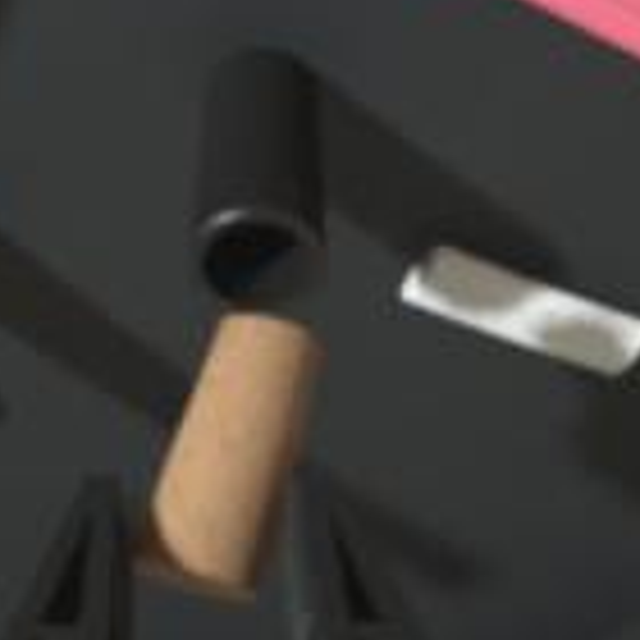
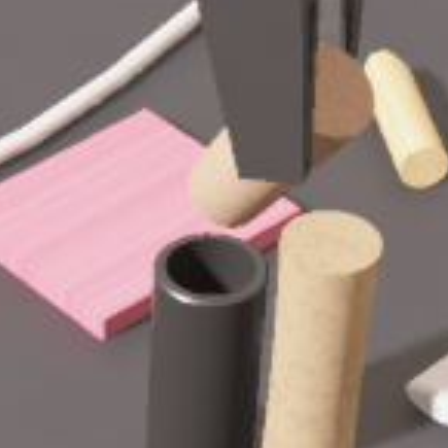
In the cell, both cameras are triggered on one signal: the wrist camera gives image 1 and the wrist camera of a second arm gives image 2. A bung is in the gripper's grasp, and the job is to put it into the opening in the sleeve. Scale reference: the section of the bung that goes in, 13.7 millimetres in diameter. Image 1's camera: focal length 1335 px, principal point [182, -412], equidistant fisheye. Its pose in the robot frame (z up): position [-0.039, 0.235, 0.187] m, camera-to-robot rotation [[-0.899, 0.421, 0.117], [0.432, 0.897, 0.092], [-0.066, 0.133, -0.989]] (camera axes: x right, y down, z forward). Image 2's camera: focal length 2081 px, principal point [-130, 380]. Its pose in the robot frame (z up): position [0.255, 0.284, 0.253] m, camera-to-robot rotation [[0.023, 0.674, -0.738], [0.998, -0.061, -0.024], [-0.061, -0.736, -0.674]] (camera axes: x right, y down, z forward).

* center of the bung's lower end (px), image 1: [271, 336]
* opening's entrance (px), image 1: [257, 266]
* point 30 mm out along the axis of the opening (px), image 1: [251, 422]
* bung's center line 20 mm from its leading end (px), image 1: [223, 487]
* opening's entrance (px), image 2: [210, 266]
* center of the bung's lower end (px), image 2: [224, 191]
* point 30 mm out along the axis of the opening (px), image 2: [221, 106]
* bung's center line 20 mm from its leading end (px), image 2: [286, 130]
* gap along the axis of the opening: 13.4 mm
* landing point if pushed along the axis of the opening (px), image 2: [220, 260]
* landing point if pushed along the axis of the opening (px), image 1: [272, 271]

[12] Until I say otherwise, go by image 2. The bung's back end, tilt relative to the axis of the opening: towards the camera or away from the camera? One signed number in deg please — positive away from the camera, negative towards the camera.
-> -23

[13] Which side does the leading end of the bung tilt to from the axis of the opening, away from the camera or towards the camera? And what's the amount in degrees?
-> 23° away

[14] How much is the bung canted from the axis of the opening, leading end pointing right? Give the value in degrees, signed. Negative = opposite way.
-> -24

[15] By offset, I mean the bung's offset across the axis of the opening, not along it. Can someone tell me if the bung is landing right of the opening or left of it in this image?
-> It's landing right of it.

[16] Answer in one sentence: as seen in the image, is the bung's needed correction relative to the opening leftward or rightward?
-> Its needed correction is leftward.

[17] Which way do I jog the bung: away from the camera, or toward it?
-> toward

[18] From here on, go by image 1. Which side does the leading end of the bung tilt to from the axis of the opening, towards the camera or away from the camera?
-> towards

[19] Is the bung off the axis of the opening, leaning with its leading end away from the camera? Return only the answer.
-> no
